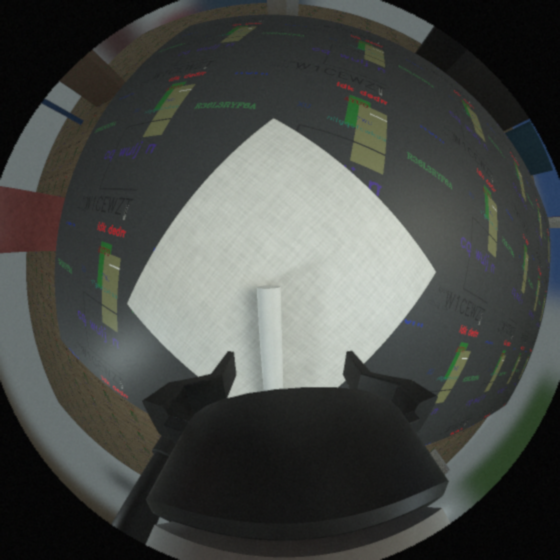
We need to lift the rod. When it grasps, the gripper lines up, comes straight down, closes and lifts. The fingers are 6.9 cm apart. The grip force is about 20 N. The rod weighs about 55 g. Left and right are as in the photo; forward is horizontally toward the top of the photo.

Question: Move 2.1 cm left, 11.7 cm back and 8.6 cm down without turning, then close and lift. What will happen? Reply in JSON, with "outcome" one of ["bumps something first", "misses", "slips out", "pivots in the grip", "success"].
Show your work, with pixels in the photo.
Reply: Open fingertips: (244, 401) and (296, 403)
Their height above the table: 0.9 cm
Way in: clear.
Between the pads: nothing. They close 0.6 cm to the side of it.
Answer: {"outcome": "misses"}

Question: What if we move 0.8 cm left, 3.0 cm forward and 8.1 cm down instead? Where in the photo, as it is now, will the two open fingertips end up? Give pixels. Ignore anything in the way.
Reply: (245, 293) and (314, 294)

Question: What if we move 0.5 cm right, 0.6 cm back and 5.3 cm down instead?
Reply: (255, 339) and (331, 338)
